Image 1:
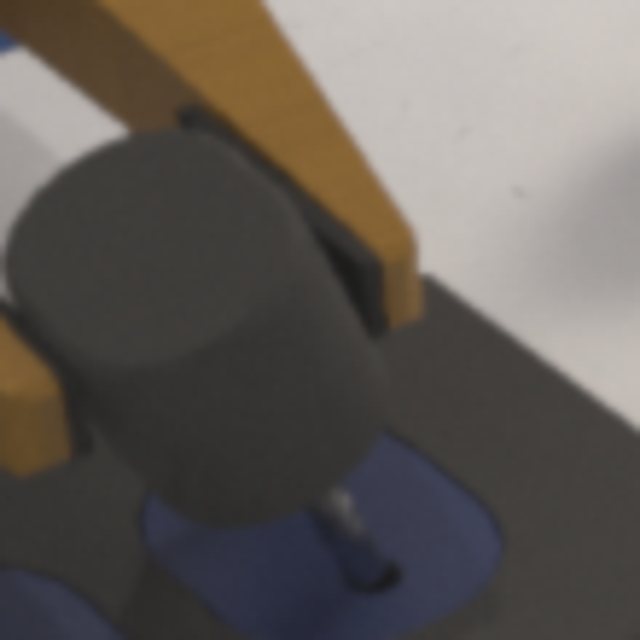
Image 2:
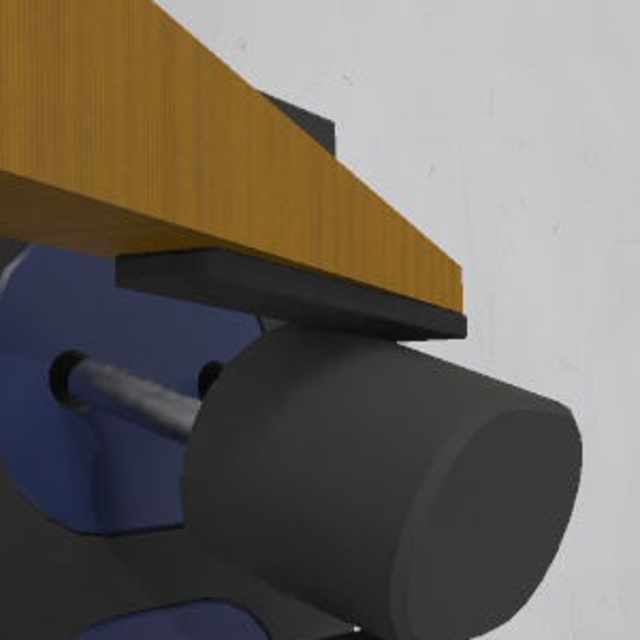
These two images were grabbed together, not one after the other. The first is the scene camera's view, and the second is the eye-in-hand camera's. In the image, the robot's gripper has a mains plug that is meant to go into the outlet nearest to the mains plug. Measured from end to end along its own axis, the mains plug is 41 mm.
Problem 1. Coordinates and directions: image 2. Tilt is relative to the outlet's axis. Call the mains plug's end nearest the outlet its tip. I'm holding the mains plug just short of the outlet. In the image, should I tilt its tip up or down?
Down
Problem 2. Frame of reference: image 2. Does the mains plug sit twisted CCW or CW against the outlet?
It sits twisted 3° CW.
